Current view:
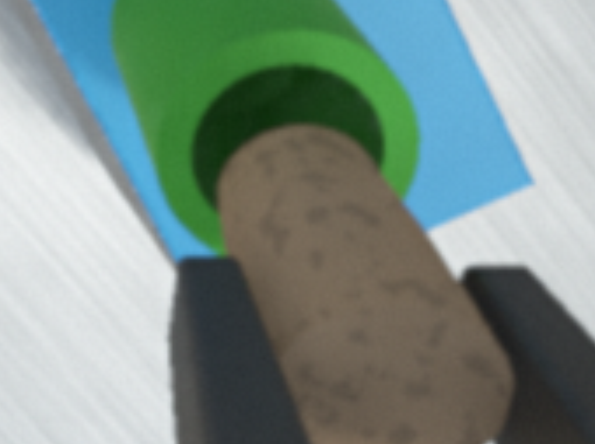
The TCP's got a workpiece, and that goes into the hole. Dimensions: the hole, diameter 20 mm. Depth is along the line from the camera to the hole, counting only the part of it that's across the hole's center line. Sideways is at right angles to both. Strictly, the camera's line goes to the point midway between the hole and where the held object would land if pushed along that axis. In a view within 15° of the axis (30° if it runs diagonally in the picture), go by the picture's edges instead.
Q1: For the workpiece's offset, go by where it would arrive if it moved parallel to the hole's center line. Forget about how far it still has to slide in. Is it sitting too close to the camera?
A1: No

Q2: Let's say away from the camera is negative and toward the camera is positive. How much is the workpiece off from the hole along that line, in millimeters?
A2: -4 mm

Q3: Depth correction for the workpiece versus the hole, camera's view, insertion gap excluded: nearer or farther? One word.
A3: nearer

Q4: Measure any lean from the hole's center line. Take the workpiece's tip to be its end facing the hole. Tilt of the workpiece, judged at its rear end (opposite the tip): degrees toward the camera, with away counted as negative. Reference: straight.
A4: -6°

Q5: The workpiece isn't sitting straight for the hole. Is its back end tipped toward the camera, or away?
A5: Away

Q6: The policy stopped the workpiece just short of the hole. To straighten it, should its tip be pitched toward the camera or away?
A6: Its tip should be pitched away from the camera.

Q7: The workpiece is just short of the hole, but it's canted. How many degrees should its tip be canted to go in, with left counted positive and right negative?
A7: +4°

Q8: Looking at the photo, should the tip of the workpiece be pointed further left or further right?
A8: It should be pointed further left.
